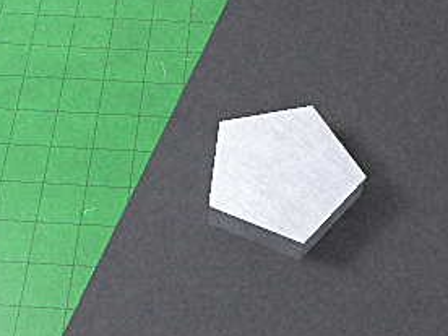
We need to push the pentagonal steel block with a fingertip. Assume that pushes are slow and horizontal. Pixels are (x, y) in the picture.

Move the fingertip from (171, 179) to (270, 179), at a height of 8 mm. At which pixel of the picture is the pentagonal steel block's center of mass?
(280, 178)

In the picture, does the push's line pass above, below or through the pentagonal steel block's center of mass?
Through it

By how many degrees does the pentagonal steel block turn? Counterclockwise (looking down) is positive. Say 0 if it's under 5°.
0
